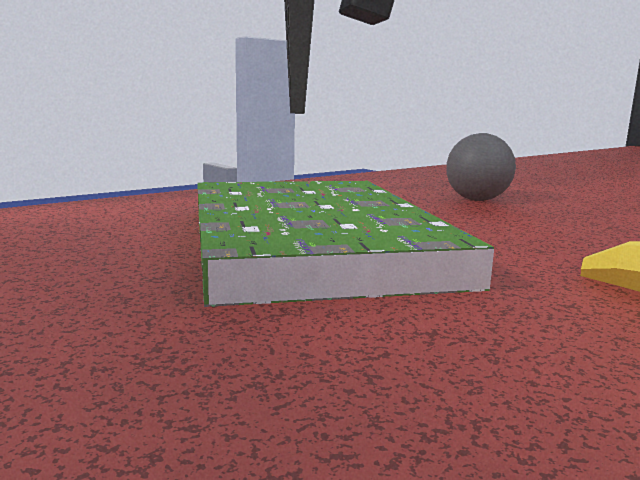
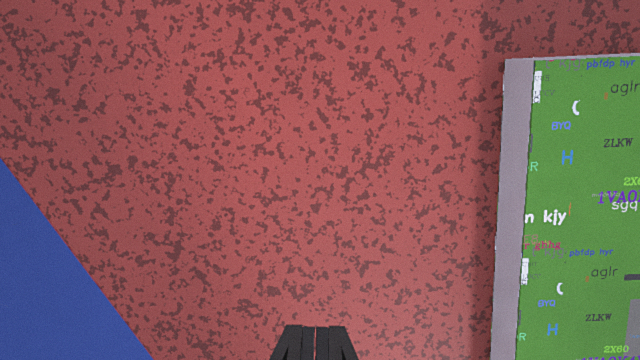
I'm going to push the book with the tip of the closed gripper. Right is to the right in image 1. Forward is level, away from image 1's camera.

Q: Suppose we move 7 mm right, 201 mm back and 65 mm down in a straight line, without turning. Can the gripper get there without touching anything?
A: No.
